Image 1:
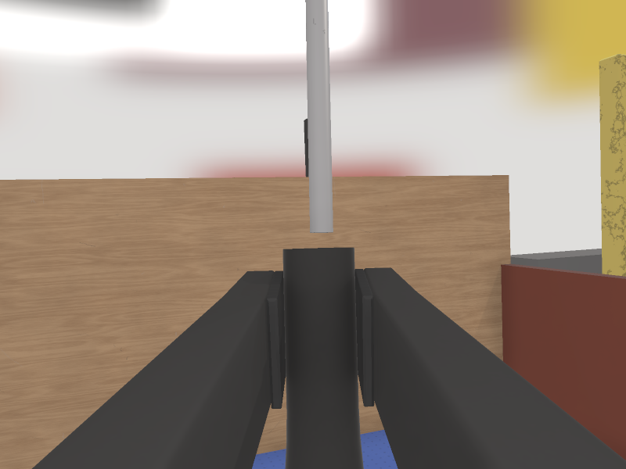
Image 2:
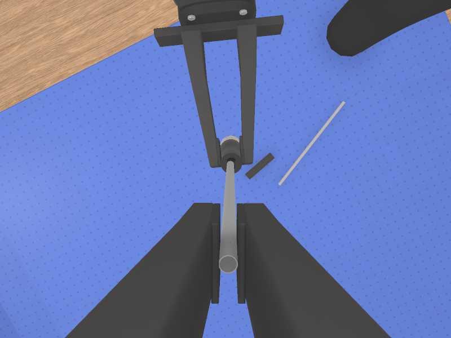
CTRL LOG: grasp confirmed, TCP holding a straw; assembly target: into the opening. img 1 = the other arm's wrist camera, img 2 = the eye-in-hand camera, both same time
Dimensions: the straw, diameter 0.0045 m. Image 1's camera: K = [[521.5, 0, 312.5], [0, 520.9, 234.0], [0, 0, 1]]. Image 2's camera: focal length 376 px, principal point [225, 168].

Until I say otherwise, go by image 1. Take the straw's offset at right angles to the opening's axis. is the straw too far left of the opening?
no
